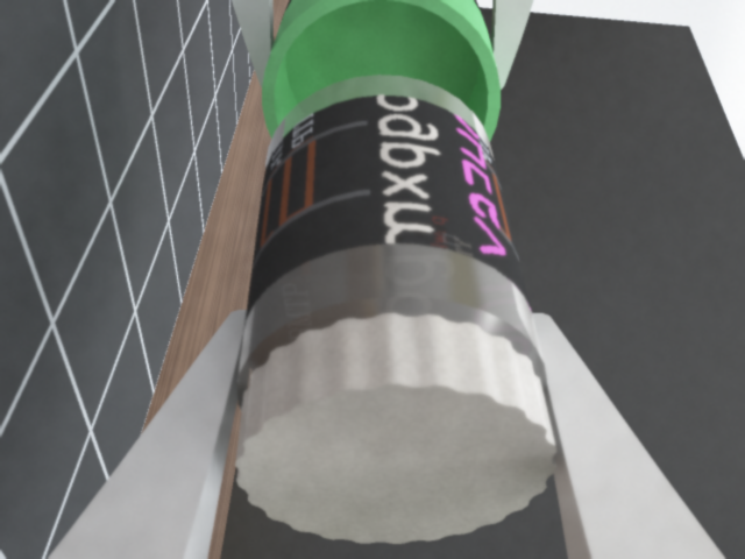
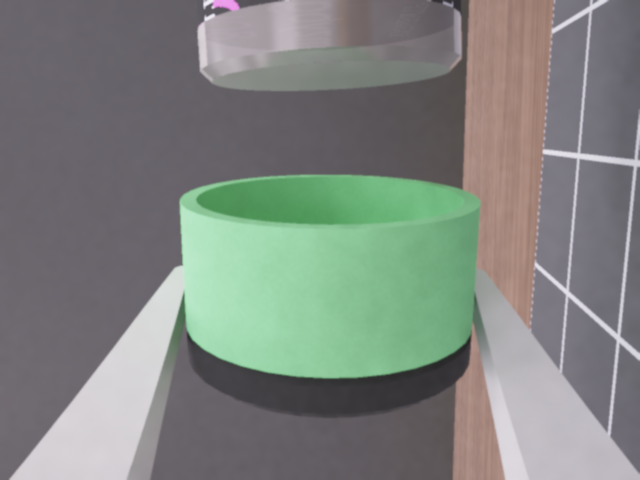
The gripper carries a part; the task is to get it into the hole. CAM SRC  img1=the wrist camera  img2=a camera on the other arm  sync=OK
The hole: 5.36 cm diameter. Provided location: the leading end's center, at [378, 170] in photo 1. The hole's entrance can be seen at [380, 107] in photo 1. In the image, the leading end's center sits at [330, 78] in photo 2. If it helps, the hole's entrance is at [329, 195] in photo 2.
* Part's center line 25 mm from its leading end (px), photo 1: [383, 246]
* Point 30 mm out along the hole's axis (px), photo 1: [378, 171]
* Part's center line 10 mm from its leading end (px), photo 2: [328, 26]
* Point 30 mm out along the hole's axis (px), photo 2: [330, 41]
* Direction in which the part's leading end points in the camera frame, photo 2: [0.05, 0.99, 0.13]
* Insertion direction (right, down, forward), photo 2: [0.00, 0.97, 0.23]
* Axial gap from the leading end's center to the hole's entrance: 23.2 mm
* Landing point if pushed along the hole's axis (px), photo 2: [329, 192]
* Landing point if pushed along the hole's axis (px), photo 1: [380, 121]
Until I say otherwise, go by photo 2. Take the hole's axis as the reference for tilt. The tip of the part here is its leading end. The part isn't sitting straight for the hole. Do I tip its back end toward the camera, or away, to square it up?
Toward
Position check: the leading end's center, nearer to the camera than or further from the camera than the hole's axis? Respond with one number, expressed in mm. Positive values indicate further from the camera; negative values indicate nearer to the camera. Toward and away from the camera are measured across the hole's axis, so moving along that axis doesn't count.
3.9
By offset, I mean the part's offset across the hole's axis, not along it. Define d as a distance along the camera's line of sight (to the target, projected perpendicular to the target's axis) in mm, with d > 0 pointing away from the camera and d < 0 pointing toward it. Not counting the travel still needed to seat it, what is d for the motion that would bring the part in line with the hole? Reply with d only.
-3.9
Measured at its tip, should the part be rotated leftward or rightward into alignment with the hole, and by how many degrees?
Leftward, 2.9°
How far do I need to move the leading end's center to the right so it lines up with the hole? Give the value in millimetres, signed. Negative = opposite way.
0.0
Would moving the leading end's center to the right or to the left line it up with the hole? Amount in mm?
0.0 mm
